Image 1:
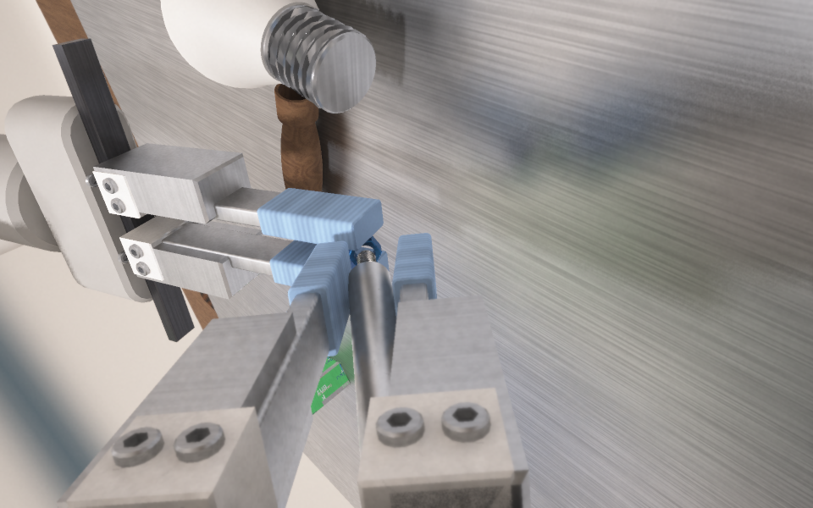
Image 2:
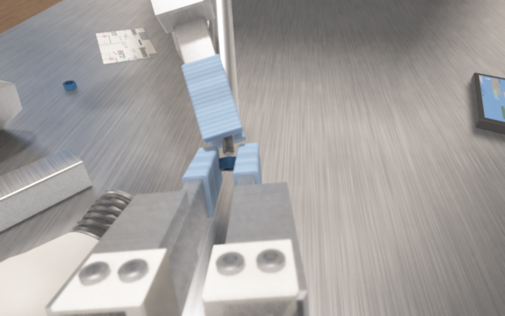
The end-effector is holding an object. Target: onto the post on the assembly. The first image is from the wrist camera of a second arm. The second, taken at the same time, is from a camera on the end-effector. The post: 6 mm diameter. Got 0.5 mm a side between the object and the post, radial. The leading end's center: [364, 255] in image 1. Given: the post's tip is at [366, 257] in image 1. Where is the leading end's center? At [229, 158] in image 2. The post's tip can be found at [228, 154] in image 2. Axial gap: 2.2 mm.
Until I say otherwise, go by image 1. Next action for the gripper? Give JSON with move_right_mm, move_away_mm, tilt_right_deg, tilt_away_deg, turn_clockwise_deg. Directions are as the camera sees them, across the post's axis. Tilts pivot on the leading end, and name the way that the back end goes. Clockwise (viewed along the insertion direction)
{"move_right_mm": 0.3, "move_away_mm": -0.3, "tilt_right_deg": 0, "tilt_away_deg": 0, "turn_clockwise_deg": 0}

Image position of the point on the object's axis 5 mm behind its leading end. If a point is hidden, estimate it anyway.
[364, 247]

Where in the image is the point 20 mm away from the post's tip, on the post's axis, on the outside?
[362, 228]

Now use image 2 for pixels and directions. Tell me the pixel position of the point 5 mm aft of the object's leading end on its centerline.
[230, 168]

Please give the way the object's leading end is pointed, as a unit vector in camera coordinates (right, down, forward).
[-0.07, -0.97, 0.24]

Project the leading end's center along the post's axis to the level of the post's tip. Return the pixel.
[229, 154]

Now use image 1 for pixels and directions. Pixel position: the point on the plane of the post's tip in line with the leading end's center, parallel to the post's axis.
[365, 258]
